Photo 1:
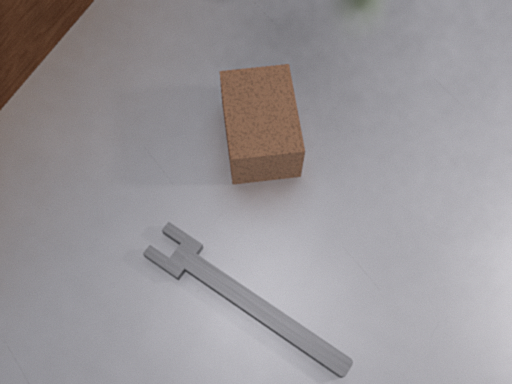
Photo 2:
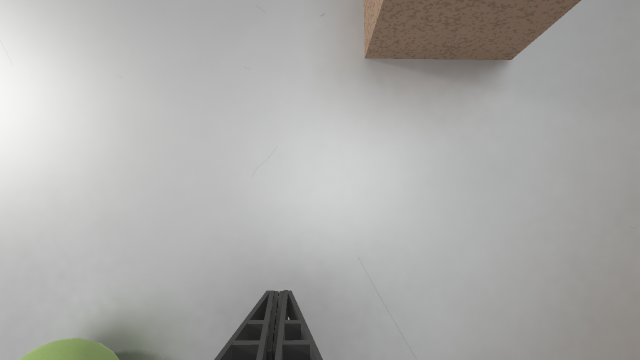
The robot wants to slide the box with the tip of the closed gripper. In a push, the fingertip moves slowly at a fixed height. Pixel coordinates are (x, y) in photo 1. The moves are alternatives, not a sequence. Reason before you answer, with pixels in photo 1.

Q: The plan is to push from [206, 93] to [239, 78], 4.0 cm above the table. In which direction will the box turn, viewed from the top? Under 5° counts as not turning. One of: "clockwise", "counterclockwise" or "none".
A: Center of mass: [260, 124]
Looking along the push, its line passes 5.9 cm left of the center of mass.
Pushing on the left turns it clockwise.
Answer: clockwise

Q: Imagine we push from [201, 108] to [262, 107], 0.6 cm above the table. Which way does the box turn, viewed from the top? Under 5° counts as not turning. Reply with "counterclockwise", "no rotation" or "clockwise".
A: Center of mass: [260, 124]
Looking along the push, its line passes 3.7 cm left of the center of mass.
Pushing on the left turns it clockwise.
Answer: clockwise

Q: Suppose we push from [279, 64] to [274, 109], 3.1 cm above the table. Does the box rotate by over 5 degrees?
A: Center of mass: [260, 124]
Looking along the push, its line passes 1.4 cm left of the center of mass.
Pushing on the left turns it clockwise.
Answer: Yes

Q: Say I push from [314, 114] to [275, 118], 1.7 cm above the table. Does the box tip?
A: Center of mass: [260, 124]
The push is 1.7 cm up, and the edge of the base is 4.0 cm past the center of mass.
Tipping takes table friction over about 2.4, and most tables have less.
Answer: No

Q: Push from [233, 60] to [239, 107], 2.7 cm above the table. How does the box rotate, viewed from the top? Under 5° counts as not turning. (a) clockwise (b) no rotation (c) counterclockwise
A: Center of mass: [260, 124]
Looking along the push, its line passes 2.0 cm right of the center of mass.
Pushing on the right turns it counterclockwise.
Answer: c
